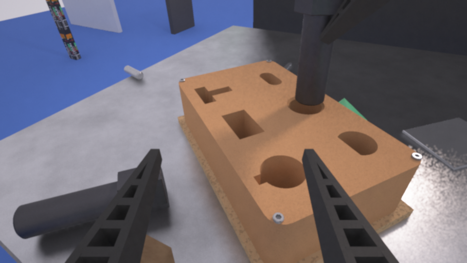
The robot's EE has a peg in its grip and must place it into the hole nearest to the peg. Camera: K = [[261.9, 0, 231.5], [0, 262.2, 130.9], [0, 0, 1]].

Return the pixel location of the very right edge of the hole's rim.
(322, 106)

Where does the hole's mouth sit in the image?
(305, 104)

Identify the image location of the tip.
(309, 100)

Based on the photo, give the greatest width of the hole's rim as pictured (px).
33

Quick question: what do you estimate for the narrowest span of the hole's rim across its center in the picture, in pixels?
16

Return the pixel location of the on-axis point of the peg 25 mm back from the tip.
(312, 73)

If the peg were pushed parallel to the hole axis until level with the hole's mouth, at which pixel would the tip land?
(308, 104)

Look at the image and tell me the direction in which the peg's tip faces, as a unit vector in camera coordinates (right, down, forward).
[0.03, 0.84, 0.54]

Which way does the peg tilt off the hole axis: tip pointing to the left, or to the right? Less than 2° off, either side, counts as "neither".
neither

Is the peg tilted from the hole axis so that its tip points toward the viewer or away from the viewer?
Toward

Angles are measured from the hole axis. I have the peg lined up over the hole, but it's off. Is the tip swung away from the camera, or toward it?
Toward the camera.
